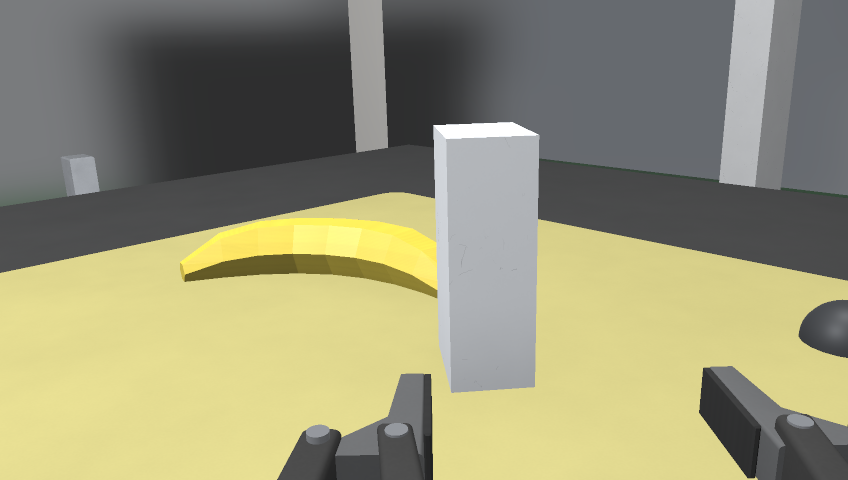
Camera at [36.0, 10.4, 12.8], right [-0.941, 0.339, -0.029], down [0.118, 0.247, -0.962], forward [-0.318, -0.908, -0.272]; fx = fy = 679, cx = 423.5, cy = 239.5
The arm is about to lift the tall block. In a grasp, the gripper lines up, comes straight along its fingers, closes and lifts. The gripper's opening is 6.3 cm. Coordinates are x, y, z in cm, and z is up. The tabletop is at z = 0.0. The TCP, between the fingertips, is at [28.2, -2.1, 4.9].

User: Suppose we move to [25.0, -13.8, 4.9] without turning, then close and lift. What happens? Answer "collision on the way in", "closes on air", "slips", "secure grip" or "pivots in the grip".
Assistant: secure grip

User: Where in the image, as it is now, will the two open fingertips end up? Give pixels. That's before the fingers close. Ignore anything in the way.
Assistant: [402, 249] and [557, 245]

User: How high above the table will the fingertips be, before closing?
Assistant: 4.9 cm
